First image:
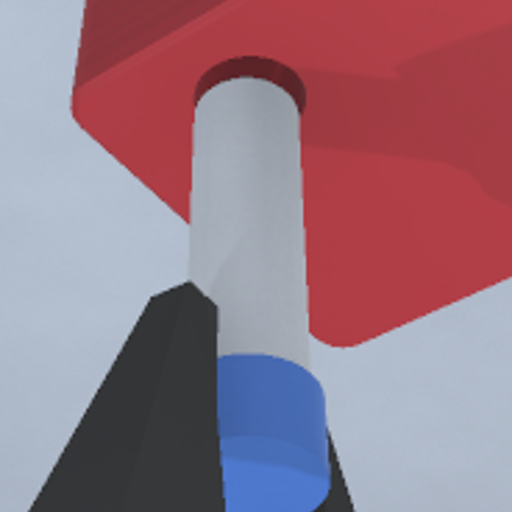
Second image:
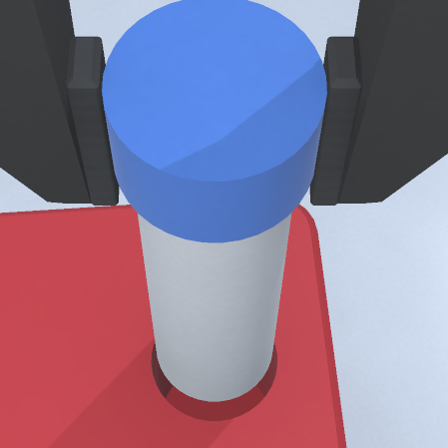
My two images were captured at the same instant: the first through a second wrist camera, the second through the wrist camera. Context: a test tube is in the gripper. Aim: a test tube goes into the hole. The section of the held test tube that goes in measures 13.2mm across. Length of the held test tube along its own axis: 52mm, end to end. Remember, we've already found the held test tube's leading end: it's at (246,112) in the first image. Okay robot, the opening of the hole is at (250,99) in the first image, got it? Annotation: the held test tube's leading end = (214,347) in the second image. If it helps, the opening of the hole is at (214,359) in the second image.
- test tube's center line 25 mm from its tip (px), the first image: (247,264)
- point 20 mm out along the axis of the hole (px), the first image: (251,216)
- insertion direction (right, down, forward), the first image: [0.00, -0.62, 0.78]
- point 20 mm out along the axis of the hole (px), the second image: (213,288)
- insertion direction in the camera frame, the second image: [0.00, 0.50, 0.87]
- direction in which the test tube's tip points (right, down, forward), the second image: [0.00, 0.50, 0.87]
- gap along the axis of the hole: 2 mm
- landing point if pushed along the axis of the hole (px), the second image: (214,354)
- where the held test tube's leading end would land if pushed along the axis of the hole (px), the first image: (246,100)

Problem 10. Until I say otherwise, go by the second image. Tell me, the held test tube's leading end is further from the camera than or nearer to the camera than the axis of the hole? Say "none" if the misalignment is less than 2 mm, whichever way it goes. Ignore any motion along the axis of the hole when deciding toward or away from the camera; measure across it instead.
none

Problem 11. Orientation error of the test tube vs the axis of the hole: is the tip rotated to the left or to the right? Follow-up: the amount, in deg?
0°

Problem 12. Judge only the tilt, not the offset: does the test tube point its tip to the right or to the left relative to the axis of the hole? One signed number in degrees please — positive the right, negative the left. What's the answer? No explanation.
0

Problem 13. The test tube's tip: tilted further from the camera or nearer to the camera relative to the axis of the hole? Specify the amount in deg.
0°

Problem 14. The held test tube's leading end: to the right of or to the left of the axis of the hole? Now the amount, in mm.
0 mm

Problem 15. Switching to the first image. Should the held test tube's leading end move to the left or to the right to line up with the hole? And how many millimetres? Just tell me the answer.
0 mm
